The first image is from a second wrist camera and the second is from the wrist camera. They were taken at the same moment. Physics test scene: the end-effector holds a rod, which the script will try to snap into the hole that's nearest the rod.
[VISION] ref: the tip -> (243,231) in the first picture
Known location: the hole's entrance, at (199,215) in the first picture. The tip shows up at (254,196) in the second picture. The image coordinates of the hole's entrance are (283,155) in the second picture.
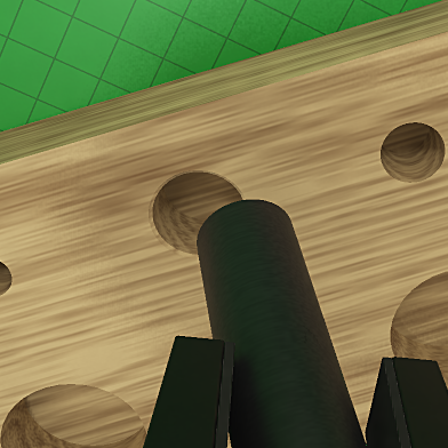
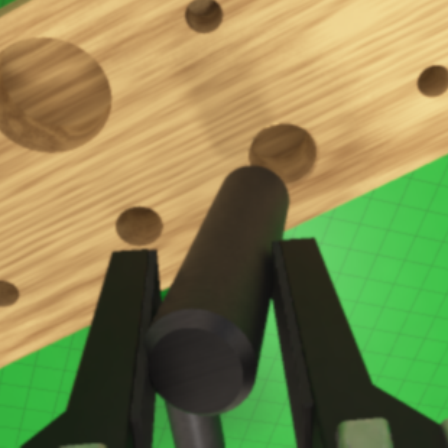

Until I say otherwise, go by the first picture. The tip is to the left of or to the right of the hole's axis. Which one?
Right
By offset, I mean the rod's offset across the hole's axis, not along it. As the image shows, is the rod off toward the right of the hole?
Yes
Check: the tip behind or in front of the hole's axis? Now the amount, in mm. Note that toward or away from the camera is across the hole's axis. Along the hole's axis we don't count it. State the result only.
4.5 mm in front
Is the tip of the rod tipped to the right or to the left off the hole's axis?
Left
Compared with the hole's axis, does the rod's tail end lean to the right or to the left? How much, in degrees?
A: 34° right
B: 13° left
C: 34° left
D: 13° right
D
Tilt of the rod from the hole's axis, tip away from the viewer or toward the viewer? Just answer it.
Toward
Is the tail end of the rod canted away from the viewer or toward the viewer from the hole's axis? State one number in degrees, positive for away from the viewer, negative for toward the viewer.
10
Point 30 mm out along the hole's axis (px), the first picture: (183,297)
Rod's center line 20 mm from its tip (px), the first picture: (262,306)
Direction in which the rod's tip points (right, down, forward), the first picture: [-0.27, -0.52, 0.81]
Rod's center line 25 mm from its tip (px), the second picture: (239,241)
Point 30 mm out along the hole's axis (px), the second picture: (300,218)
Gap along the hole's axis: 12.6 mm
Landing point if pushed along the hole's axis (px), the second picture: (250,171)
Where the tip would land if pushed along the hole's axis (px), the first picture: (246,201)
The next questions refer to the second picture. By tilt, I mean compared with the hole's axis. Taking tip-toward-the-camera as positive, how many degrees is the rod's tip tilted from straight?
-12 degrees
